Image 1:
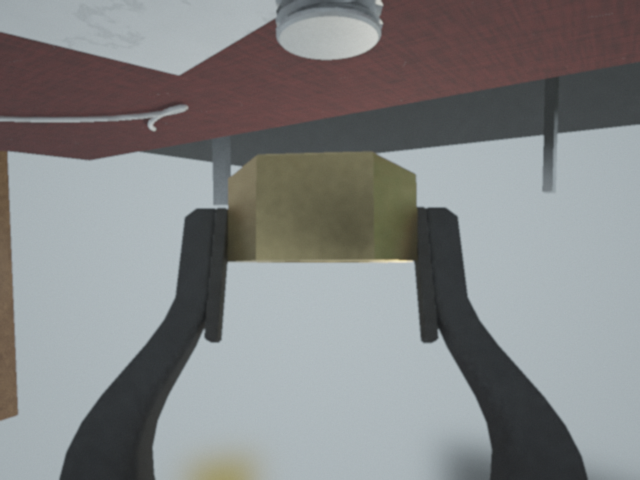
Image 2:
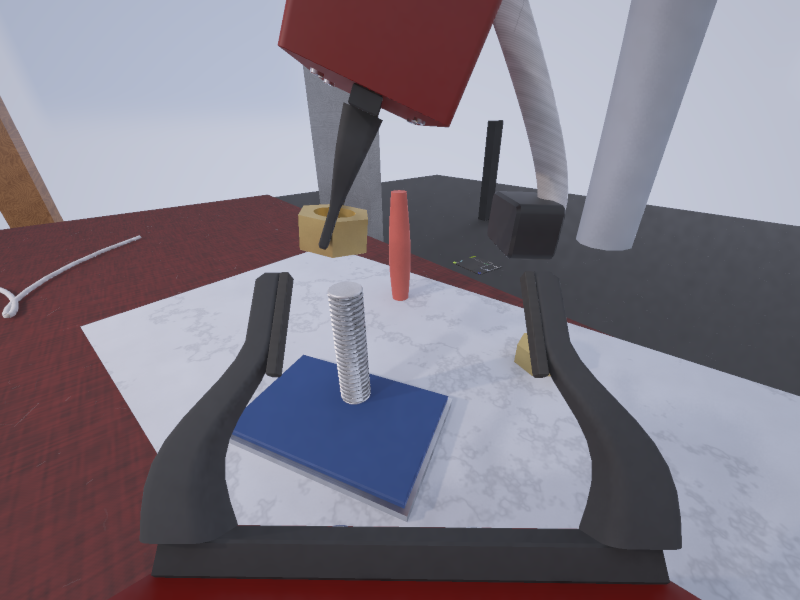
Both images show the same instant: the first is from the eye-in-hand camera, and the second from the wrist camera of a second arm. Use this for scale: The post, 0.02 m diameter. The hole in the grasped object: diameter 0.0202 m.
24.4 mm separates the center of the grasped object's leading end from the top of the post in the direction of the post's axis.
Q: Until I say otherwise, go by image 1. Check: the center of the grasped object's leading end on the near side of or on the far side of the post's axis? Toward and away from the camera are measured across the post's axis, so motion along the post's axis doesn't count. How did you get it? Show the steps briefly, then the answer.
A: Image 1: leading end at (320, 175), post at (328, 40)
Image 2: leading end at (334, 245), post at (345, 288)
Let g be the gap along the axis, d the offset away from image 1's camera, and s the offset to the right in image 1
s ≈ -1.5 mm
In image 1 it looks 23.7 mm out along the axis: 0.92 g + 0.39 d = 23.7
In image 2 it looks -3.0 mm across the axis (right is positive): -0.99 d - 0.12 s = -3.0
Solving: g = 24.4 mm, d = 3.2 mm
So: Far side
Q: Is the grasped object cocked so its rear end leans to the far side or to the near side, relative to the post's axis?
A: Near side
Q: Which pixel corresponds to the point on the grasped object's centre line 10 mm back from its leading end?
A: (320, 225)
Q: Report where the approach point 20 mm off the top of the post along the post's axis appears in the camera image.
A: (328, 149)
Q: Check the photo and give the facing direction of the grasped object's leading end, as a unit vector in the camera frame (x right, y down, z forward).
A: [0.00, -1.00, 0.06]
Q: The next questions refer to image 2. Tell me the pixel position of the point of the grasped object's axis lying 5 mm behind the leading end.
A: (334, 235)
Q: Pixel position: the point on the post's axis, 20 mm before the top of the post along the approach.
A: (341, 254)
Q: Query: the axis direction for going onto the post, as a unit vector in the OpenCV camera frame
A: [0.01, 0.88, 0.48]
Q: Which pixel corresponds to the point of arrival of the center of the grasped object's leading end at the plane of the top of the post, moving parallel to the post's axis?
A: (339, 287)
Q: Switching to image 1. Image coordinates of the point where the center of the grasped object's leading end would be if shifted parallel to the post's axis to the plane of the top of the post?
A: (320, 47)
